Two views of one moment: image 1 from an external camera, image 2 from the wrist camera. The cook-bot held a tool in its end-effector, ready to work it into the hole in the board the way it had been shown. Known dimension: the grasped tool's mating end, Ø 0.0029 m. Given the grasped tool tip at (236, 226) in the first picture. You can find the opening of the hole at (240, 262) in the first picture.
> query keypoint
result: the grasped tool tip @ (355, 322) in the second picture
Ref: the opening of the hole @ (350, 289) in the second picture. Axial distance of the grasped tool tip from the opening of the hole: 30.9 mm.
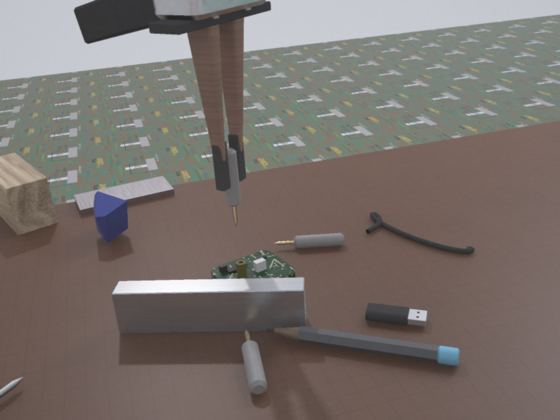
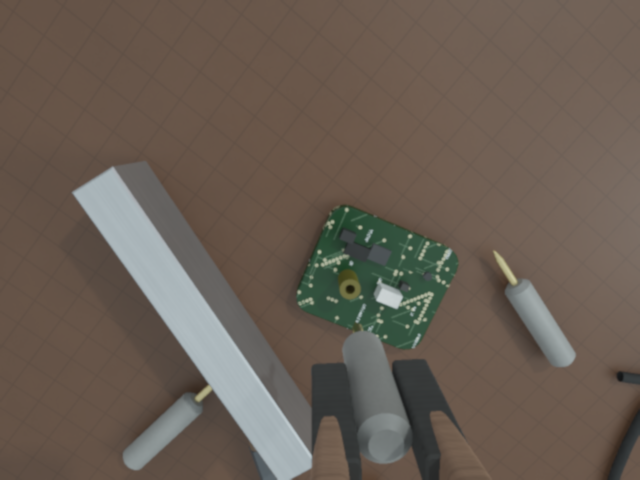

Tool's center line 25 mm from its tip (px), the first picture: (233, 194)
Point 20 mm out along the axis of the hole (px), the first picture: (238, 238)
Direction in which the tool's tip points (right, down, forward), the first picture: [0.06, 0.90, 0.42]
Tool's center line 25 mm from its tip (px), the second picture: (365, 360)
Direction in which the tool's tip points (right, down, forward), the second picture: [-0.02, -0.22, 0.98]
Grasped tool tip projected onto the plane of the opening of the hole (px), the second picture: (347, 289)
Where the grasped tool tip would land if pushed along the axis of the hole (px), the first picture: (240, 262)
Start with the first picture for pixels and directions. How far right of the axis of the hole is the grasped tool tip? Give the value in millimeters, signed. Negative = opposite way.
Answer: -1
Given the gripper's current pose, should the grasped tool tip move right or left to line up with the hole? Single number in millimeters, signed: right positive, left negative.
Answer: 1
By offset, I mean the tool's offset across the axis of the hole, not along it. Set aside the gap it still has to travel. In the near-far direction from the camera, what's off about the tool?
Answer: It's too near the camera.
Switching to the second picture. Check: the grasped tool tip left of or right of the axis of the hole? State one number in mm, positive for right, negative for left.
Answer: -1
